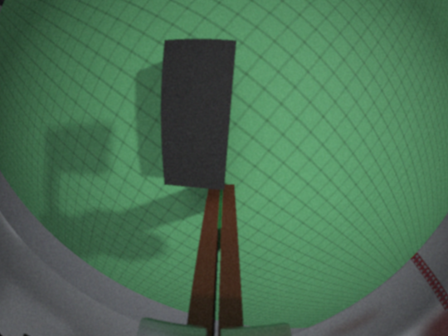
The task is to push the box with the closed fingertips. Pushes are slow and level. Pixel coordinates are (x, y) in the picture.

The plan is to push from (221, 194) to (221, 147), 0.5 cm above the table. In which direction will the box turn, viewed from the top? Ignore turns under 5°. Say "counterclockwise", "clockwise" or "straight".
counterclockwise
